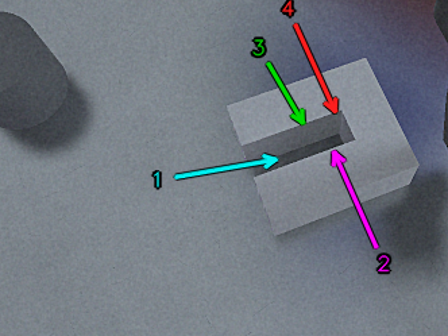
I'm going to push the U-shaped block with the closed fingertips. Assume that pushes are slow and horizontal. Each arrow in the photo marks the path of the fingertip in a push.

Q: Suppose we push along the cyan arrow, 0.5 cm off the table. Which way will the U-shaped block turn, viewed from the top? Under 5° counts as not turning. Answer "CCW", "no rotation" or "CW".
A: no rotation

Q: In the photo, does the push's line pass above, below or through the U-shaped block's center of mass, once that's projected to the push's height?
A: Through it

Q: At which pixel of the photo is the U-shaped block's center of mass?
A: (325, 144)

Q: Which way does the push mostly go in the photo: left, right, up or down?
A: right

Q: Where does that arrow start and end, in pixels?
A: From (176, 176) to (275, 159)
